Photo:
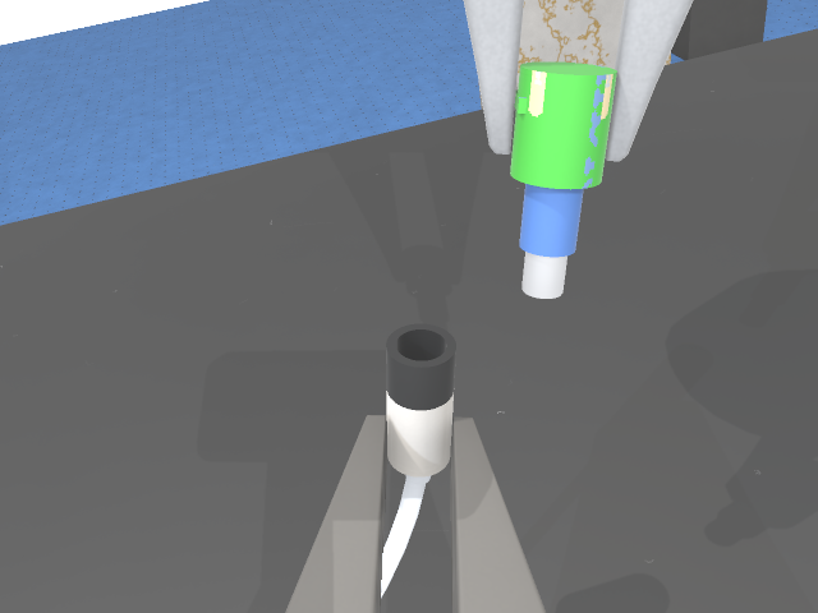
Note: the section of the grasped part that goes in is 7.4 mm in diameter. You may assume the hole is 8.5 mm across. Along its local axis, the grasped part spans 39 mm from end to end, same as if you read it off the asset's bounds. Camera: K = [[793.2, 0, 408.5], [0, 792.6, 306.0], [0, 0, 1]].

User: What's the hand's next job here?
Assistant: Tilt the grasped part's tail end 11° toward the camera, pivoting on its leading end. Shift the grasped part 20 mm left and 17 mm toward the camera. Then guide it straight in.

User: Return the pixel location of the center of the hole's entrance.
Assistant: (421, 344)

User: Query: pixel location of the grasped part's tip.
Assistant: (542, 291)

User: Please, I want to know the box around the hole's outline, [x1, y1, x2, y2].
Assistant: [396, 329, 446, 360]

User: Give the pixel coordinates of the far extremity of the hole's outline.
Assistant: (423, 329)

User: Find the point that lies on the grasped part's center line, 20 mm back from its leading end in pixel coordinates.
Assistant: (554, 183)

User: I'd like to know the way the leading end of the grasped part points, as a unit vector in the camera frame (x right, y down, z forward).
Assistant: [-0.04, 0.91, 0.41]

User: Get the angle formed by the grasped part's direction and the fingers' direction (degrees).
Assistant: 0

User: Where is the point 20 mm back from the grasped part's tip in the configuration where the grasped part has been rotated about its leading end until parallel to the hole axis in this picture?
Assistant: (554, 192)

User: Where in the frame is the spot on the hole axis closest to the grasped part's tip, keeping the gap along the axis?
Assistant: (421, 339)

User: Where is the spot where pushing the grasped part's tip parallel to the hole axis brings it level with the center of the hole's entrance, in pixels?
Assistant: (541, 295)
